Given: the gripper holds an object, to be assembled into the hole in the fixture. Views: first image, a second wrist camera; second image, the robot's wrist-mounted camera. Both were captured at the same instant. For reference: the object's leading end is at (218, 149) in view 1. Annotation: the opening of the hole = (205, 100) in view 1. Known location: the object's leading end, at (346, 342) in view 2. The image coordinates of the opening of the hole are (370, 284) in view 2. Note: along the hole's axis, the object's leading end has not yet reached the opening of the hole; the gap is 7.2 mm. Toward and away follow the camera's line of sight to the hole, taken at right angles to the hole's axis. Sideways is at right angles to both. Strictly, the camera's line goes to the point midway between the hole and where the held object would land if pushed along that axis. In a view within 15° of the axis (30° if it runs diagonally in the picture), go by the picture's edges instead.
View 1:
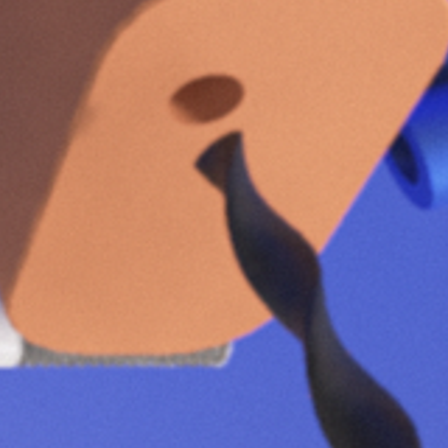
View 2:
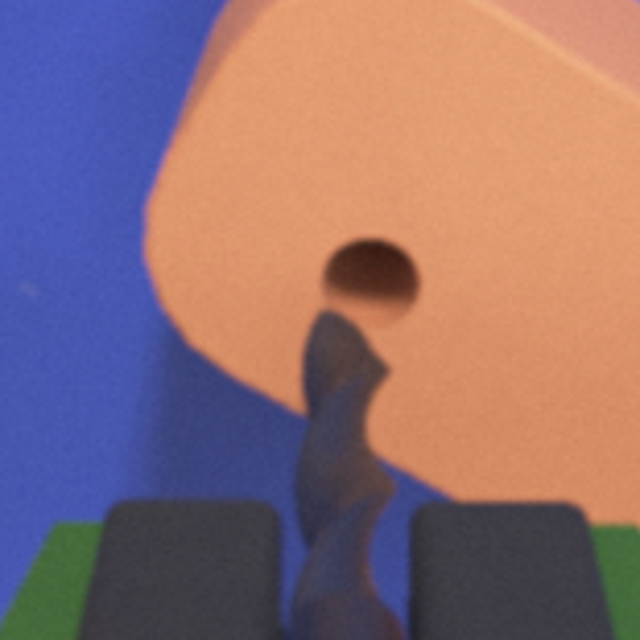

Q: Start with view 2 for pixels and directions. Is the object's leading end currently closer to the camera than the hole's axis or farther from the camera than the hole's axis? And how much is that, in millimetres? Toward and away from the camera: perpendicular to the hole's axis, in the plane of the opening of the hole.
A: 1.4 mm farther
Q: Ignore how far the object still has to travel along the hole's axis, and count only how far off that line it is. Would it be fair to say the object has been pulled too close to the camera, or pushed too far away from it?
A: pushed
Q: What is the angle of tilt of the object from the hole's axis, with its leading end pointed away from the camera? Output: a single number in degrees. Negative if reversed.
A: -0.2
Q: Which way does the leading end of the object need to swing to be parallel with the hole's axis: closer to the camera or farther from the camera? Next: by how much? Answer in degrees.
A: 0.2° farther
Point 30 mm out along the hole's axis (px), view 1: (355, 367)
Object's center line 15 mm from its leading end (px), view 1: (290, 284)
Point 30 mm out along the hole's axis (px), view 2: (360, 490)
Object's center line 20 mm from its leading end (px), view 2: (345, 486)
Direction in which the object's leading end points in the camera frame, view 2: [0.02, -0.50, 0.87]
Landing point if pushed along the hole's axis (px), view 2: (349, 300)
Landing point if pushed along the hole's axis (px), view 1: (188, 95)
